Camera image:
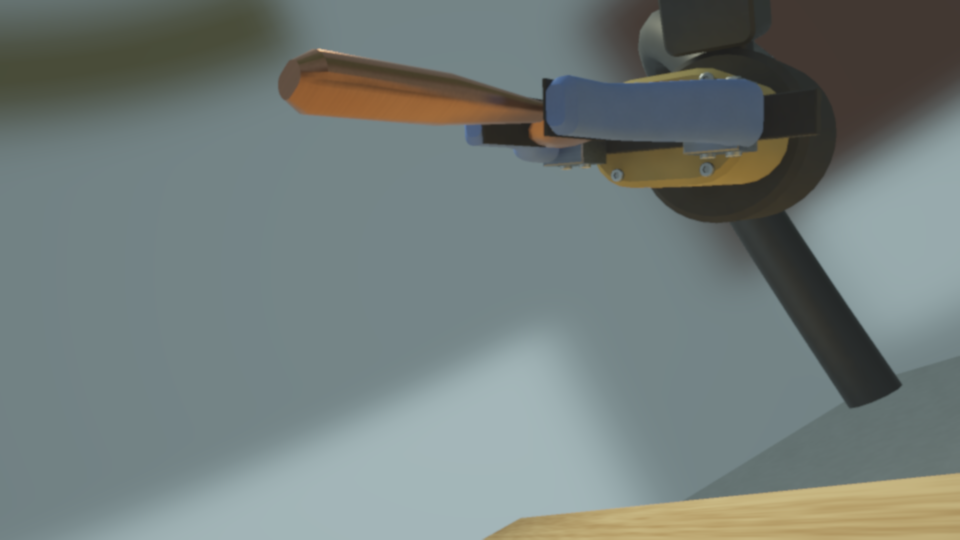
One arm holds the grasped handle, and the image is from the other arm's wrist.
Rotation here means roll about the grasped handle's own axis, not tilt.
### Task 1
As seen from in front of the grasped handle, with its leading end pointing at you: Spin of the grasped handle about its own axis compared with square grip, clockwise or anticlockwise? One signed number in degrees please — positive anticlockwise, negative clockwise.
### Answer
32
